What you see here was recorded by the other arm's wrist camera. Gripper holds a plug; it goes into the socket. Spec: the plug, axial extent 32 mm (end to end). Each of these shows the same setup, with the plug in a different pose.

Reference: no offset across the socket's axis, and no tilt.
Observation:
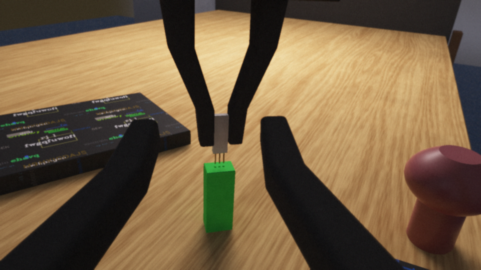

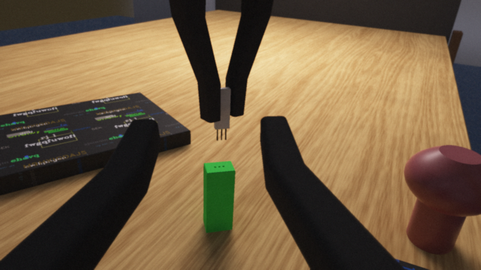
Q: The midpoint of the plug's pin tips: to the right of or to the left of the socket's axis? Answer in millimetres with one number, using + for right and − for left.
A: +0.8
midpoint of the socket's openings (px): x=219, y=166
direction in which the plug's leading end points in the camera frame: [-0.04, 0.92, 0.39]

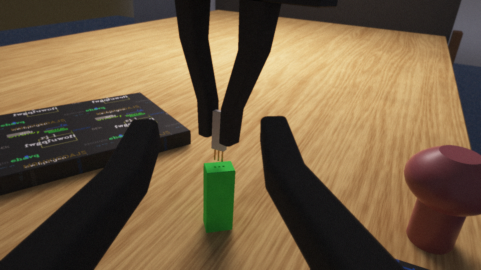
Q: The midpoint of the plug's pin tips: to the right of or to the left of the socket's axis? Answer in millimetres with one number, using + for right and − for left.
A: -0.7
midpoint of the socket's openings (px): x=219, y=166
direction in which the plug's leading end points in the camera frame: [-0.07, 0.93, 0.36]

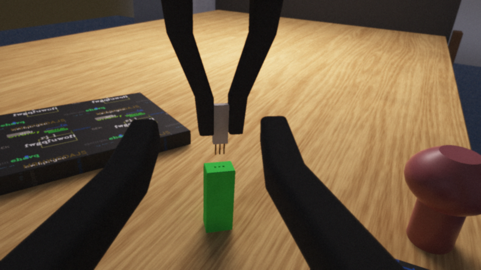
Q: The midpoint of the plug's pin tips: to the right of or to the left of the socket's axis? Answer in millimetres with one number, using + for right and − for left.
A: 0.0
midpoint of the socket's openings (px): x=219, y=166
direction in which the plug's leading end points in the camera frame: [-0.05, 0.90, 0.44]

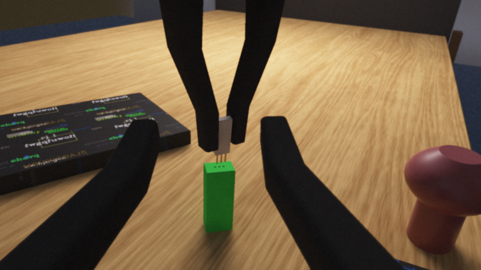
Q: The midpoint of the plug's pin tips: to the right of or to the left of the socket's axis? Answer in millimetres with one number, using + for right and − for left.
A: +0.9
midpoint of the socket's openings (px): x=219, y=166
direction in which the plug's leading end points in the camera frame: [-0.08, 0.79, 0.61]

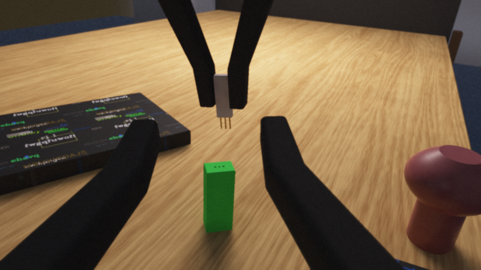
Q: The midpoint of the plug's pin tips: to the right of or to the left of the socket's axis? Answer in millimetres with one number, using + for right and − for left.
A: +3.2
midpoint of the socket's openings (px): x=219, y=166
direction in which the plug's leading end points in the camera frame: [0.05, 0.88, 0.47]

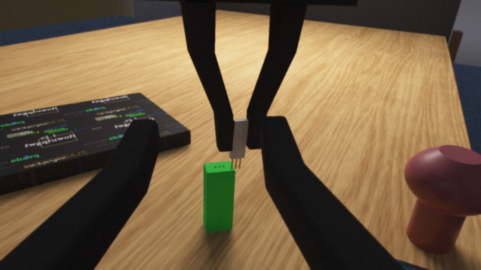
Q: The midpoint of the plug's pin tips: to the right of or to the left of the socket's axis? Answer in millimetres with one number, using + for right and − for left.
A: +9.8
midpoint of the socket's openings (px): x=219, y=166
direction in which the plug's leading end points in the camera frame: [-0.10, 0.90, 0.42]
